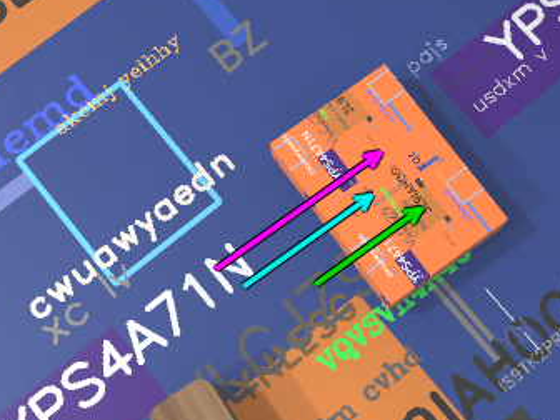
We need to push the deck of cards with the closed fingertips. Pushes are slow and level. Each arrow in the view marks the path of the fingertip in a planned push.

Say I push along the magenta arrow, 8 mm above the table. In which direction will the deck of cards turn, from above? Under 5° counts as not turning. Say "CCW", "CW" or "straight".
CW
